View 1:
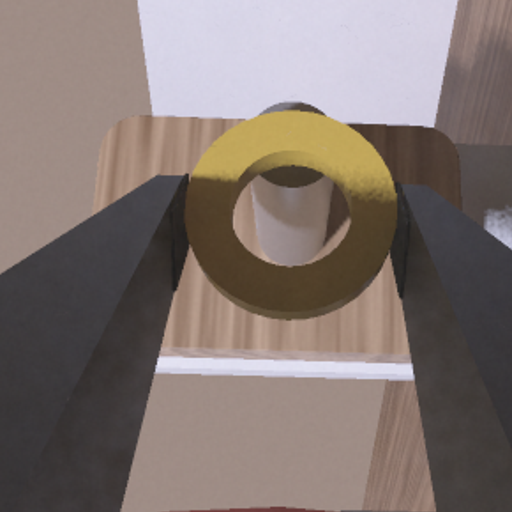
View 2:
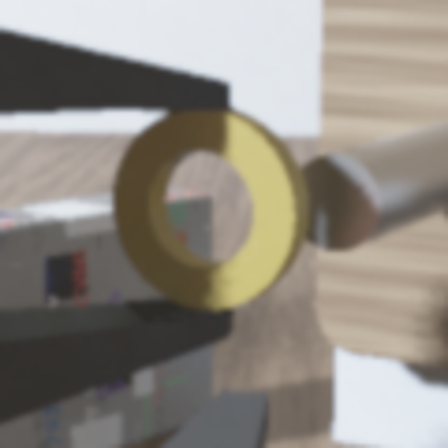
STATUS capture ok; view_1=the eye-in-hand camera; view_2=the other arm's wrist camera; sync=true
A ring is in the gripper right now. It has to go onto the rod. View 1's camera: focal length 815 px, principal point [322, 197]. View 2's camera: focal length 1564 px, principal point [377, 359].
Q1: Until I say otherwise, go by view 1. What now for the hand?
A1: Shift the ring 18.5 mm away from the camera. Then guide it straight on.
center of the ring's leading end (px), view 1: [291, 219]
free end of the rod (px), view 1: [292, 143]
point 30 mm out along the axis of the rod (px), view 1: [293, 71]
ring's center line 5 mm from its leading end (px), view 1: [291, 209]
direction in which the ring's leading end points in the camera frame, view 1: [-0.02, 0.35, 0.94]
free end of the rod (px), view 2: [334, 203]
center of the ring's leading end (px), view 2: [217, 205]
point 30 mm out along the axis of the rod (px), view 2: [259, 228]
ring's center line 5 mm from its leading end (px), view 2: [205, 208]
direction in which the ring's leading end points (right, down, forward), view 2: [0.36, -0.21, 0.91]
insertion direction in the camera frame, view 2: [0.38, -0.23, 0.90]
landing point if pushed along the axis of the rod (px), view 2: [243, 198]
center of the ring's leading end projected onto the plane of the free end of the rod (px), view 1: [291, 235]
